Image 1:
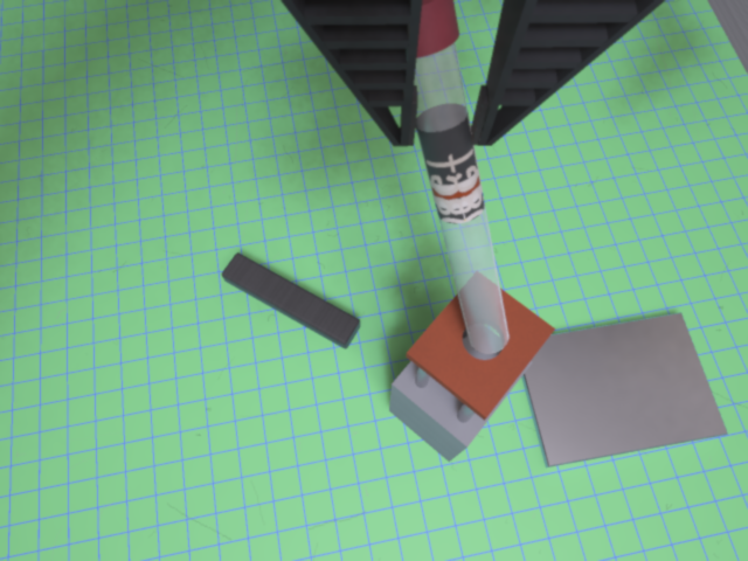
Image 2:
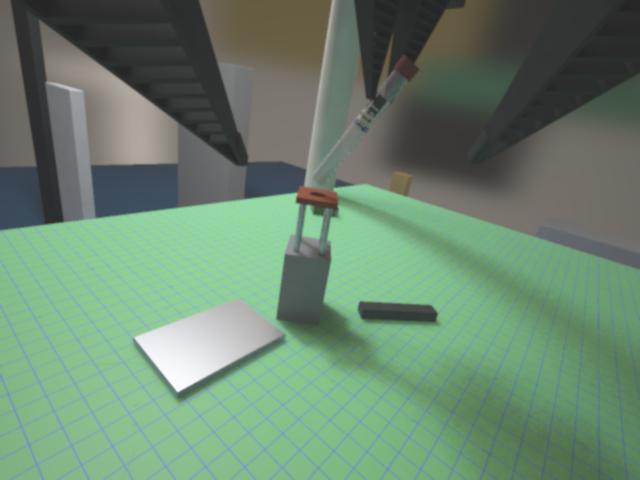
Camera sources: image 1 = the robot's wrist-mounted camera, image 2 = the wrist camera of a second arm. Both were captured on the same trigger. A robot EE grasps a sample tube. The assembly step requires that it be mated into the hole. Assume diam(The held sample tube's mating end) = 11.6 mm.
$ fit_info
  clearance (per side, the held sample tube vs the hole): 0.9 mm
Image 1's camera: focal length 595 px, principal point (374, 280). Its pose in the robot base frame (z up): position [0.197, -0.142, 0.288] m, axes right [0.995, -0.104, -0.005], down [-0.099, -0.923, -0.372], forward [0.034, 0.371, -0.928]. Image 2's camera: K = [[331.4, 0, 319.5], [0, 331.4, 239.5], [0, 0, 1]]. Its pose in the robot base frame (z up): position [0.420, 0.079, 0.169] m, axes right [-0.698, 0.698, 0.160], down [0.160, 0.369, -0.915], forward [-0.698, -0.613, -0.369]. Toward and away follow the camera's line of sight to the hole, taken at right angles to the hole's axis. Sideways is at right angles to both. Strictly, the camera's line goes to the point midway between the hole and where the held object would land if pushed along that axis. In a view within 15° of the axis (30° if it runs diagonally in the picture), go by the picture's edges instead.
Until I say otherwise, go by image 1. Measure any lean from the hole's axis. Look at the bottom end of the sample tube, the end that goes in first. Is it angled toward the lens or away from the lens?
toward
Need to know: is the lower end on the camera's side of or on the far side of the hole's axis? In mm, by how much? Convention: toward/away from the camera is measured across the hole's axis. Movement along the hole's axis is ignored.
Camera's side, 2.7 mm
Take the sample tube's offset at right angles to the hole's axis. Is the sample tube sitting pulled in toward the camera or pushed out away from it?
Pulled in toward the camera, 2.7 mm.
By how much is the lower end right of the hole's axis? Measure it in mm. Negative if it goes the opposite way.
1.7
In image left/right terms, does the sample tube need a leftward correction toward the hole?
Yes
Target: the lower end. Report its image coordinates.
(489, 339)
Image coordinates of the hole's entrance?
(483, 339)
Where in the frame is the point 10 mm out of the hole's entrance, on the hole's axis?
(488, 329)
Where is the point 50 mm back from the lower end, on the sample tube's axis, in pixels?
(460, 207)
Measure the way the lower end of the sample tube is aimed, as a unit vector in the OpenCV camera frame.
[0.27, 0.71, 0.65]
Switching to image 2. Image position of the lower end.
(317, 180)
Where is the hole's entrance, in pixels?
(317, 194)
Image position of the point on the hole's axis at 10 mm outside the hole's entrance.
(319, 181)
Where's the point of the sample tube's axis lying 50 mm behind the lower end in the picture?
(359, 127)
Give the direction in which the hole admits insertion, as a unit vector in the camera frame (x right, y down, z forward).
[-0.16, 0.92, 0.37]
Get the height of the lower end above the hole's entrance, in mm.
10.0 mm
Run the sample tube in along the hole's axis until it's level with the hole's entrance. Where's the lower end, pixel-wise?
(315, 193)
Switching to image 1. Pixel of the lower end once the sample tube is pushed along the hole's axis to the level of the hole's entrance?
(483, 348)
